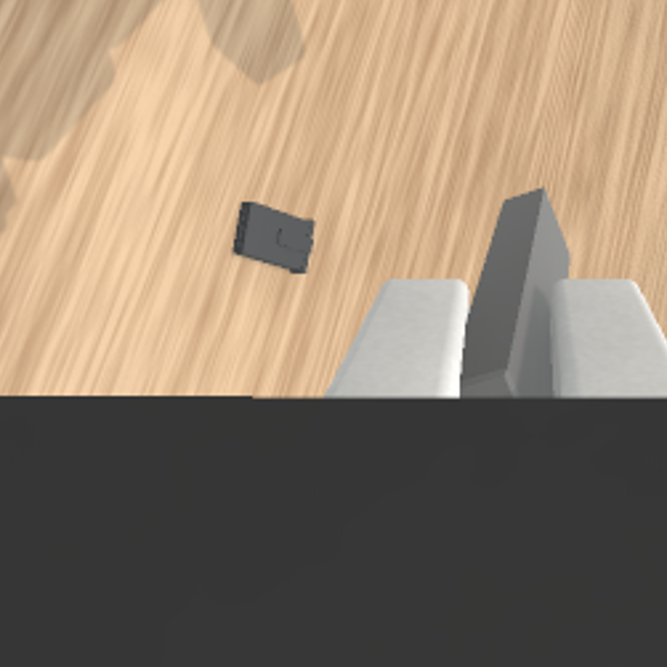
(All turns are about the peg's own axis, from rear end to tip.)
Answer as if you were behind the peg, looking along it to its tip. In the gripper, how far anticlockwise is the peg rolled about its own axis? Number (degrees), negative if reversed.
21
